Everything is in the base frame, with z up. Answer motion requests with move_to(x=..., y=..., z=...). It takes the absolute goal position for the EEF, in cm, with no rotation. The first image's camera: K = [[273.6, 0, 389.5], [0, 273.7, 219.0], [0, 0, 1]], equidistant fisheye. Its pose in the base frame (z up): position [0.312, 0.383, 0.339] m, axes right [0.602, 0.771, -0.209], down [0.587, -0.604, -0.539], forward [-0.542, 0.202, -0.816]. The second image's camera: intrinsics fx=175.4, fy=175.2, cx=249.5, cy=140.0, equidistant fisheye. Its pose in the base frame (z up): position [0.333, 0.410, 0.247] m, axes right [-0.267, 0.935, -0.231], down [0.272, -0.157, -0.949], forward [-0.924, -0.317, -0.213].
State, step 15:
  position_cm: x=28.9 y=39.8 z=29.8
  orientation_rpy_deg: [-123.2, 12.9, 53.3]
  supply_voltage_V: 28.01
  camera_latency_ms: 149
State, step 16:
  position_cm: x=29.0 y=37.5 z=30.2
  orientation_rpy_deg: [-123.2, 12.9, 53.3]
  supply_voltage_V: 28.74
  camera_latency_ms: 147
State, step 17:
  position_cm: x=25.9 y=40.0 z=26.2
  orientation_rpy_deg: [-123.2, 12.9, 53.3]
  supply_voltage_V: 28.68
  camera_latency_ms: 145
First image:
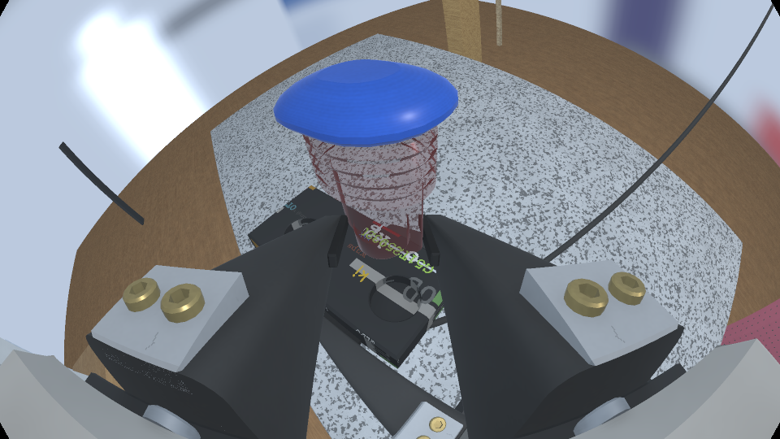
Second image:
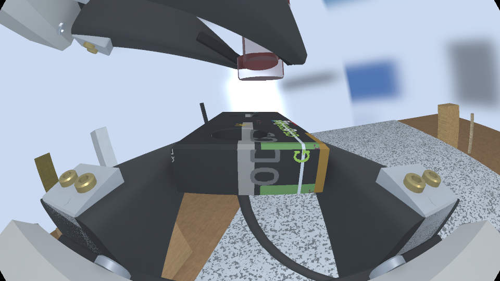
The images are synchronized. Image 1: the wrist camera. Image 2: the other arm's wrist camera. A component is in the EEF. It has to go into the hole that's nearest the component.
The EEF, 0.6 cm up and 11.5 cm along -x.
move_to(x=14.4, y=40.0, z=26.8)
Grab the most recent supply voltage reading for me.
28.68 V
